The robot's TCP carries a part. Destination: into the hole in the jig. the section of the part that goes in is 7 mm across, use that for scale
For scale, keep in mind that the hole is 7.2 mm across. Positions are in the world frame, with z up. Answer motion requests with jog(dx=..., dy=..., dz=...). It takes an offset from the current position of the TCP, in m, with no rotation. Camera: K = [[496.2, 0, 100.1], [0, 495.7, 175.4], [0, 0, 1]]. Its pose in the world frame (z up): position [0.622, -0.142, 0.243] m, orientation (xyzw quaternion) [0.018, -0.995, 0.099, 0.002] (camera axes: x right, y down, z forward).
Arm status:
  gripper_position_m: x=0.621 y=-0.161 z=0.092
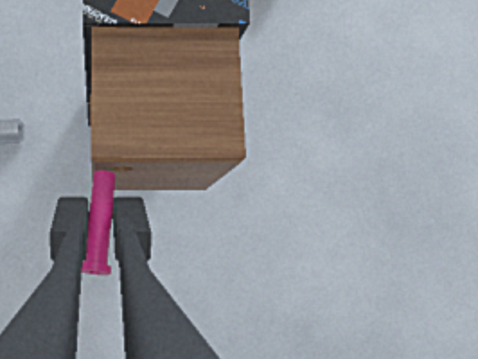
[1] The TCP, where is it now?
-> x=0.621 y=-0.161 z=0.092
